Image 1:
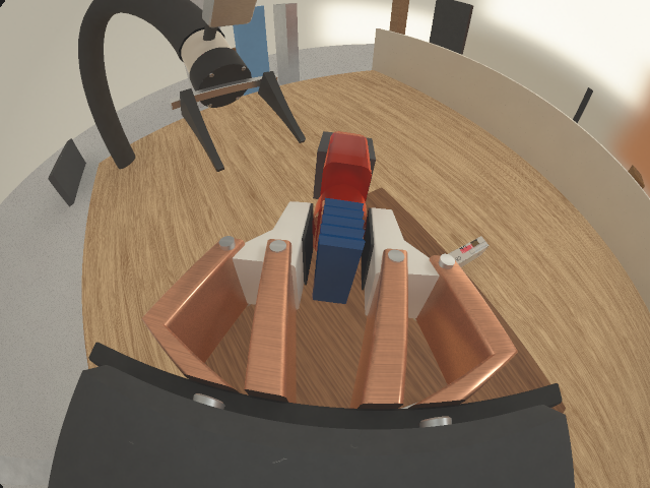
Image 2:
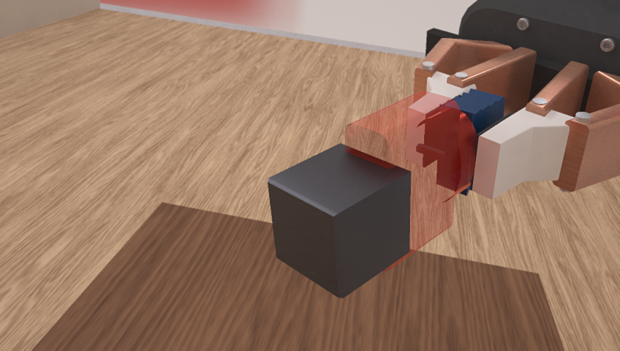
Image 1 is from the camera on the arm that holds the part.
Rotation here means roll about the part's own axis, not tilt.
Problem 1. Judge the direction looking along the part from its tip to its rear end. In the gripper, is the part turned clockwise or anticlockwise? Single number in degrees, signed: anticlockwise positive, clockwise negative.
4

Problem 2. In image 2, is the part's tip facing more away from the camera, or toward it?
Toward

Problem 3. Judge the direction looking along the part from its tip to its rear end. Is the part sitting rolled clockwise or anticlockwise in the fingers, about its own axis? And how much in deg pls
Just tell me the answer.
Anticlockwise, 4 degrees

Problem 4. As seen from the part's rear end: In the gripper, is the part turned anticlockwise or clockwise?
Clockwise
